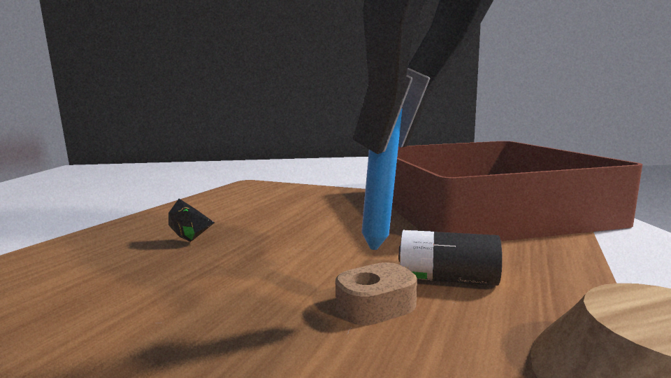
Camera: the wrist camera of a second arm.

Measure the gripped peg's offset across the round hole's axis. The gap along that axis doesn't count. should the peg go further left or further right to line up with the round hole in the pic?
further left
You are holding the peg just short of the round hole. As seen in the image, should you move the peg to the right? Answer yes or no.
No
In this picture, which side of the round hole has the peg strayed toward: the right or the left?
It has strayed toward the right.
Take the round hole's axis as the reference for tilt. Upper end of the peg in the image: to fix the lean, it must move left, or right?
left
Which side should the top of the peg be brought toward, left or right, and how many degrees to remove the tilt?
Left, 6°
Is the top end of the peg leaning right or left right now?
Right
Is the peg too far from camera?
No
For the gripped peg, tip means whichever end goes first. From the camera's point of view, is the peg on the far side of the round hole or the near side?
The near side
